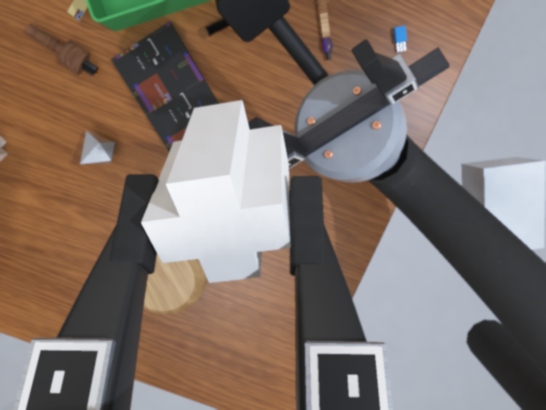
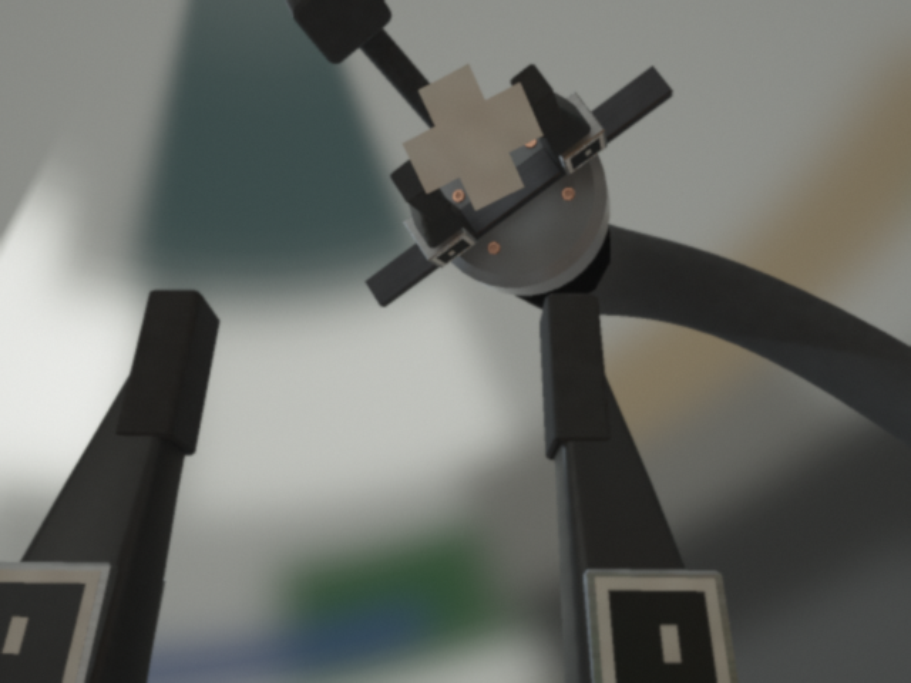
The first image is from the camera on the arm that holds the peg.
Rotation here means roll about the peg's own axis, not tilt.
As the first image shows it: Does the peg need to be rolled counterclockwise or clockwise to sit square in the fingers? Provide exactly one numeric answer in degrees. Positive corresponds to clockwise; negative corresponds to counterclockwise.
11
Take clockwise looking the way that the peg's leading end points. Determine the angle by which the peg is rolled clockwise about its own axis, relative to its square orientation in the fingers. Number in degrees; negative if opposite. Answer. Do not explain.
-11
